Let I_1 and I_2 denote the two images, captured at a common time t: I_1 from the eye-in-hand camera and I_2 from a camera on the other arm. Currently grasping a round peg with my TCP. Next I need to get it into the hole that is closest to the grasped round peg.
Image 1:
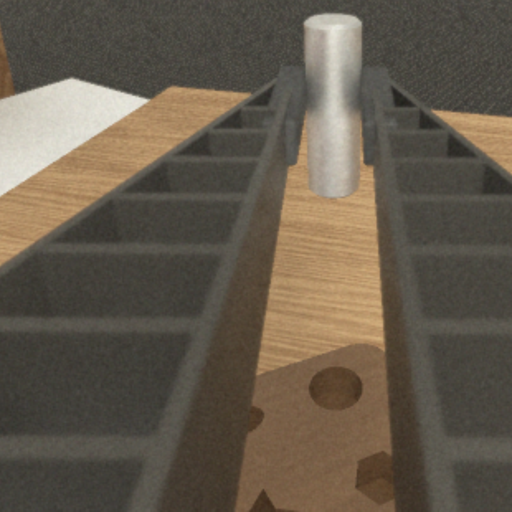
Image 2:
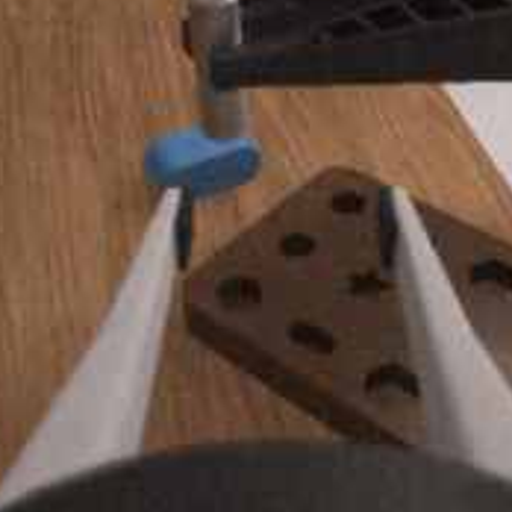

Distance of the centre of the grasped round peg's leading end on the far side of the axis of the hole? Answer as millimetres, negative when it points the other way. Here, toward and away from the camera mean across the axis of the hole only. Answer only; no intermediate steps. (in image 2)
-1
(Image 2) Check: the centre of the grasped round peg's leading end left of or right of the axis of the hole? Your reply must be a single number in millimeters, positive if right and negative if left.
-1
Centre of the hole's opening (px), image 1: (335,387)
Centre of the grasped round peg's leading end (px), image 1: (333,187)
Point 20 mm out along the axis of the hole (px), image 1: (335,337)
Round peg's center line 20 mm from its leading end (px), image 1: (333,117)
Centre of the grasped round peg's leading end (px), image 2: (223,130)
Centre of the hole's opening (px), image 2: (239,293)
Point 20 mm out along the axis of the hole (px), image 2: (236,251)
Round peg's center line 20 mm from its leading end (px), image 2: (218,72)
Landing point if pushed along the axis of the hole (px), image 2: (237,294)
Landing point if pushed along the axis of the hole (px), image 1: (334,384)
